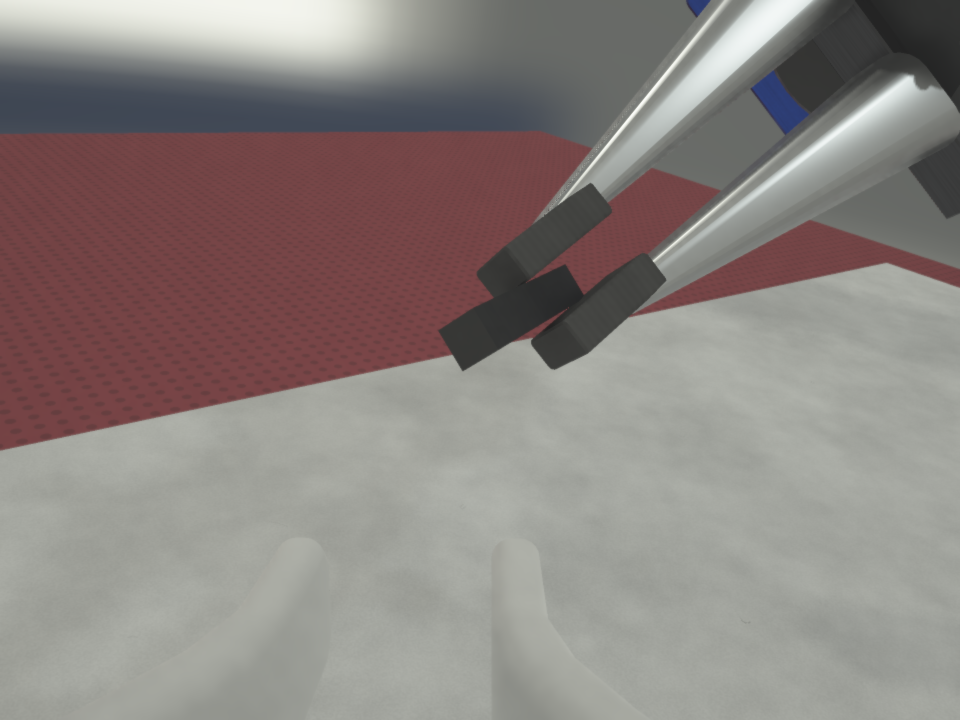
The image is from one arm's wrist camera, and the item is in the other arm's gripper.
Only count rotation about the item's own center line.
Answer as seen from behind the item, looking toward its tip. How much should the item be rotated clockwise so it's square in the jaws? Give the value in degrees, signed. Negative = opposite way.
5
